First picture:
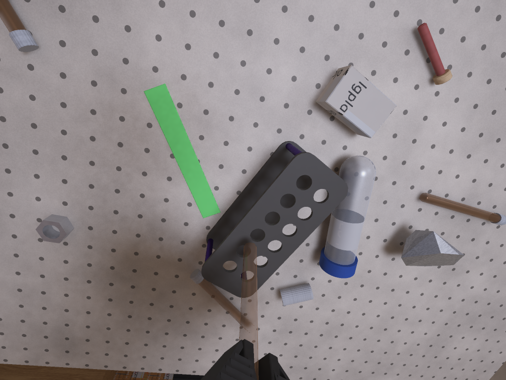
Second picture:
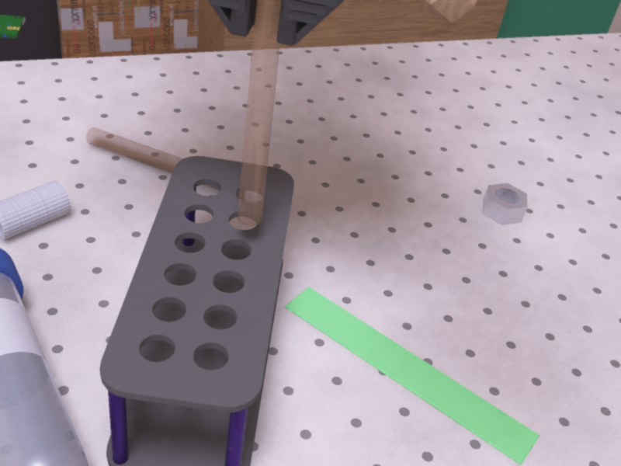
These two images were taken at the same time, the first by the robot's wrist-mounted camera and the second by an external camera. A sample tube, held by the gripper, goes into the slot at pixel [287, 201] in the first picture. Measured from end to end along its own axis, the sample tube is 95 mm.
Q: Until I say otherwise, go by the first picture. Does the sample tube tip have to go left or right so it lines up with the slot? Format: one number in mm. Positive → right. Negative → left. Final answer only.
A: +33.4
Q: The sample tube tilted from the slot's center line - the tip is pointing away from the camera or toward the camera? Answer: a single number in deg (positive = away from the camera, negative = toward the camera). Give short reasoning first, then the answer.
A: Tip at [250, 246]
50 mm back along its center line: [248, 320]
If it were straight, that would be at [259, 308]
The difference has a component of 9.2 px away from the camera
At about 1.57 px/mm, that's 9.2 / 1.57 = 5.9 mm
Its back end leans asin(5.9 / 50) = 7° that way, so its tip points toward the camera
=> -7
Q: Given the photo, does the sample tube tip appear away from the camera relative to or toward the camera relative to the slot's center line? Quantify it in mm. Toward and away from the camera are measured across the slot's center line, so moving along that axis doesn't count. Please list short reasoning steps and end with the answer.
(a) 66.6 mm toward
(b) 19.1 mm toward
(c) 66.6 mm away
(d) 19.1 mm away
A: The first picture: tip at [250, 246], slot at [287, 201]
The second picture: tip at [249, 220], slot at [220, 316]
Let g be the gap along the axis, d the offset away from the first picture's camera, and s the offset to the right in the first picture
s ≈ -33.4 mm
In the first picture it looks 13.9 mm out along the axis: 0.46 g + 0.86 d + 0.2 s = 13.9
In the second picture it looks 33.7 mm out along the axis: 0.68 g + 0.48 d - 0.55 s = 33.7
Solving: g = 9.1 mm, d = 19.1 mm
=> d
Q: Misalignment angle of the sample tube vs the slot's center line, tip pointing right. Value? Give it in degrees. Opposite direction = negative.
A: +8
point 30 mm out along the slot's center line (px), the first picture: [300, 222]
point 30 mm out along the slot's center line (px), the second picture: [225, 245]
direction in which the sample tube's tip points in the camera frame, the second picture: [-0.12, 0.86, 0.49]
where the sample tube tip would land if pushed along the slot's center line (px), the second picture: [247, 239]
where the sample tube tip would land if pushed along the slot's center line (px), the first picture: [249, 239]
